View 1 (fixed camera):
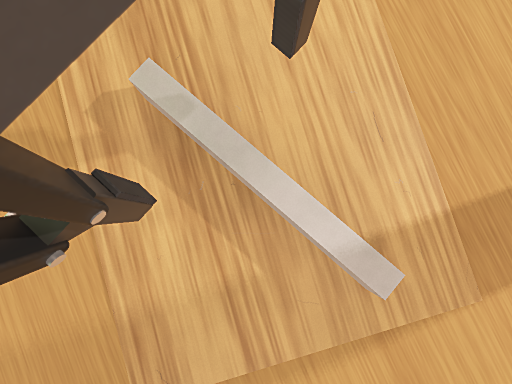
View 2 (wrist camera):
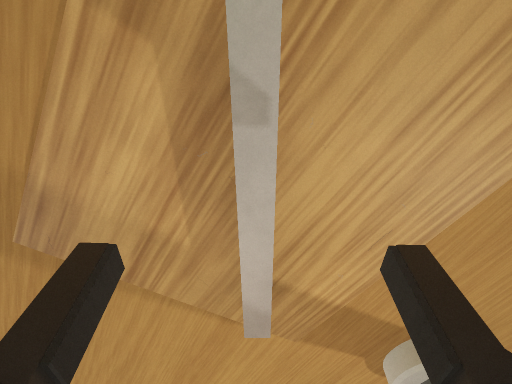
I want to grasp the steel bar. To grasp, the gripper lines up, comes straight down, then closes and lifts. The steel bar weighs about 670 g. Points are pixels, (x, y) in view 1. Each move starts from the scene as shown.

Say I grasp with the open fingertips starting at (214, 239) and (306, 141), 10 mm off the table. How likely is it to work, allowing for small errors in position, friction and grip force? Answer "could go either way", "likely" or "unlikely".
likely

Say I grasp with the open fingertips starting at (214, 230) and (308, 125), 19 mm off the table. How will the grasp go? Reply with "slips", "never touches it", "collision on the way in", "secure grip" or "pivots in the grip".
secure grip

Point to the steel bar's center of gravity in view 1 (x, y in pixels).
(261, 177)

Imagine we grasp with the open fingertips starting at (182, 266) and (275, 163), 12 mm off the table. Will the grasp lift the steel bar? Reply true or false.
true

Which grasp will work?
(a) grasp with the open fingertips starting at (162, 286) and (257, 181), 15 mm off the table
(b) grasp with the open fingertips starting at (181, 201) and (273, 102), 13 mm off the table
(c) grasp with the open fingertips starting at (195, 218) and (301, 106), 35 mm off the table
(b)

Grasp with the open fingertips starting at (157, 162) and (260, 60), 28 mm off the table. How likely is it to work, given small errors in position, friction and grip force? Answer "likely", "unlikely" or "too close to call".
too close to call

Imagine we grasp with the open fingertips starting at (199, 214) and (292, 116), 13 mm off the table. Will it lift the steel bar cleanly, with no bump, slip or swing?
Yes

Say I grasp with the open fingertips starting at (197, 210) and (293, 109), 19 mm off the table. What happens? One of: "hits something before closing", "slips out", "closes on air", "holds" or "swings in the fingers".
holds
